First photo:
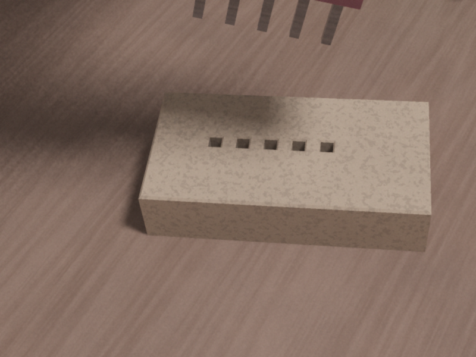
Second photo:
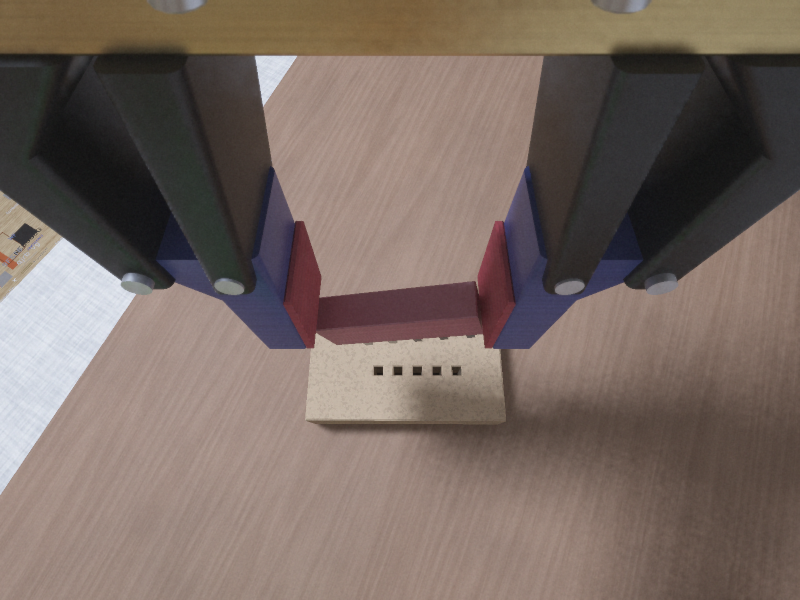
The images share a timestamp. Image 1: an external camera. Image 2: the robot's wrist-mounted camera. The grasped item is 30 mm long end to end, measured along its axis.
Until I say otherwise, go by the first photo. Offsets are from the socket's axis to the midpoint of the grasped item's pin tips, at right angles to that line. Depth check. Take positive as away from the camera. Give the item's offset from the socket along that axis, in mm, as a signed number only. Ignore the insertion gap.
-1
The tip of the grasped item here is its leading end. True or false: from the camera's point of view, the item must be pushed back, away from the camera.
True
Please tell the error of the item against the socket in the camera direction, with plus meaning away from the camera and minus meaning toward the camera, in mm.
-1 mm
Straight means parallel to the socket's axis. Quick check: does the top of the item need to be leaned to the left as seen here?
Yes.
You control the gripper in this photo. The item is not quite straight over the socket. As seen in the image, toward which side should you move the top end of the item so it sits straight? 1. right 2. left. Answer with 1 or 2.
2
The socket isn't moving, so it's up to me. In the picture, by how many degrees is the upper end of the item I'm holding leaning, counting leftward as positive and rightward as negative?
-13.4°
